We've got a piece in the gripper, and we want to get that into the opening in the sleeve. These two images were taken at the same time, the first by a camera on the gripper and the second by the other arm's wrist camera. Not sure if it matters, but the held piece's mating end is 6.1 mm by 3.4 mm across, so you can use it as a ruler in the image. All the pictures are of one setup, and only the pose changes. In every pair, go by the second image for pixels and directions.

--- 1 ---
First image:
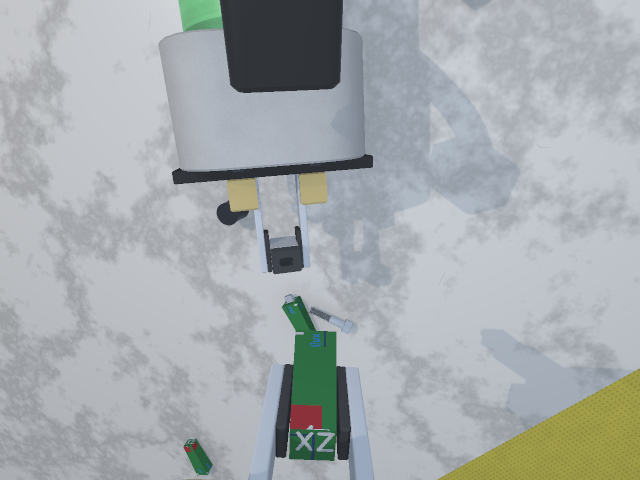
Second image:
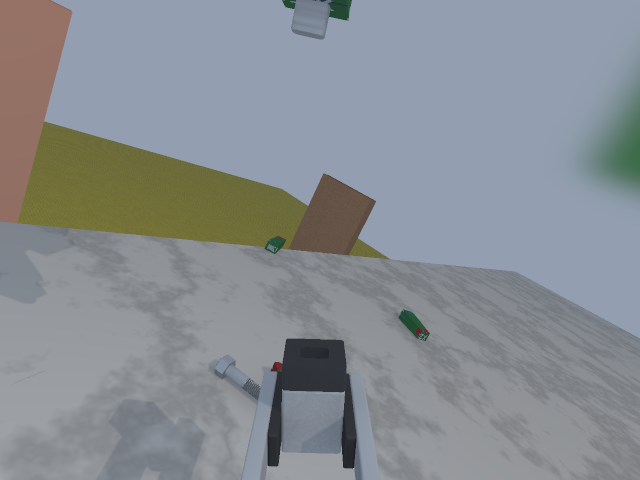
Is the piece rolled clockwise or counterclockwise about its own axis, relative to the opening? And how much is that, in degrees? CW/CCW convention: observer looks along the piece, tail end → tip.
Clockwise, 6°
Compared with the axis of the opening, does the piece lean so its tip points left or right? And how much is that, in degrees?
Left, 10°
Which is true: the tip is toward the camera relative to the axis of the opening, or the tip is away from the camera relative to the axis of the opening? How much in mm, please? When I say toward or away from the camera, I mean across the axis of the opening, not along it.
Away, 1.4 mm
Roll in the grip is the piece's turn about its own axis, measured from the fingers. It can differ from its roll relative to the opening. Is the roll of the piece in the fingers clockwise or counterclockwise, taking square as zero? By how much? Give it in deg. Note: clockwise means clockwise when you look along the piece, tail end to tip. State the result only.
0°
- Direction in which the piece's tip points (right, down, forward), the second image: [-0.22, 0.94, 0.27]

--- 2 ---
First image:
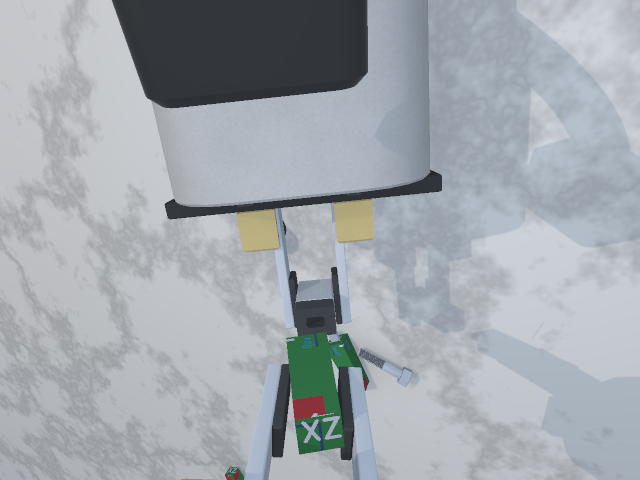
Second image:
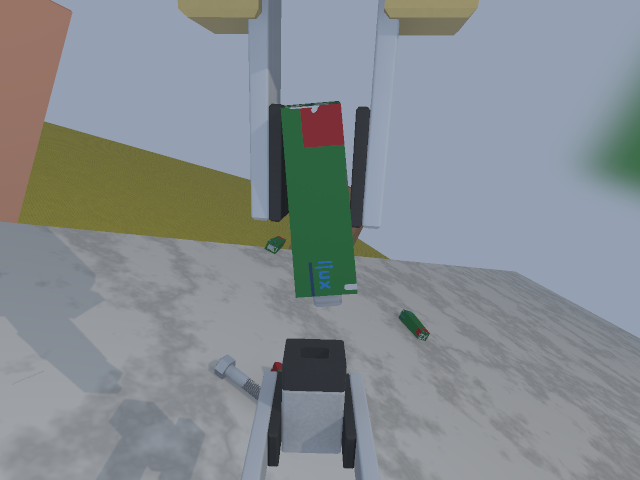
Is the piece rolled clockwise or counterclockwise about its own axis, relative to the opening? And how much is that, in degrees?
0°
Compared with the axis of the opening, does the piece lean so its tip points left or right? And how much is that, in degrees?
Right, 7°
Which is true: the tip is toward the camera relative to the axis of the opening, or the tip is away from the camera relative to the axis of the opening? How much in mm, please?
Toward, 0.7 mm
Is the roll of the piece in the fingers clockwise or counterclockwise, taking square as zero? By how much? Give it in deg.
Counterclockwise, 9°
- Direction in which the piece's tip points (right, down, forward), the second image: [0.08, 0.91, 0.40]

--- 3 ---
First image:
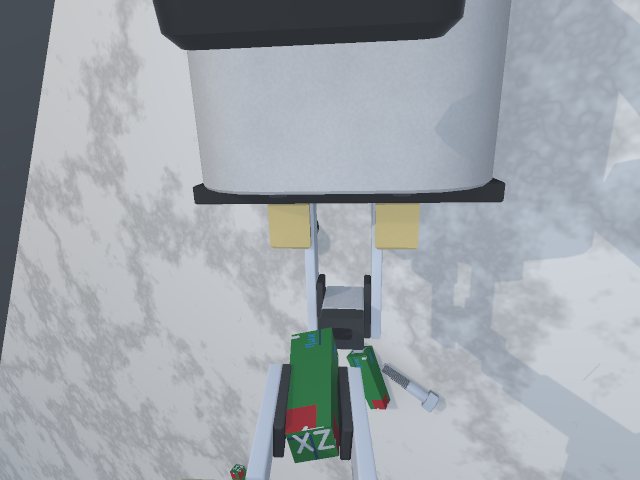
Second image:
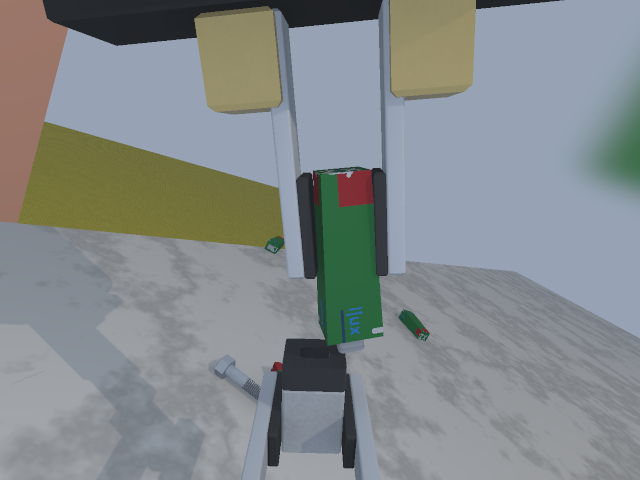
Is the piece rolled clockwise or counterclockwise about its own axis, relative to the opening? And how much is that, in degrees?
Counterclockwise, 11°
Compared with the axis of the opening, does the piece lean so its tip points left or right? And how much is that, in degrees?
Right, 6°
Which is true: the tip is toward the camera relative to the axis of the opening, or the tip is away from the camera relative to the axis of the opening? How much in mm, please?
Away, 1.0 mm
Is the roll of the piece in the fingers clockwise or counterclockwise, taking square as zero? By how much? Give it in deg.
Counterclockwise, 15°
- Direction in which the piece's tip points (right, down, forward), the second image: [0.07, 0.96, 0.28]
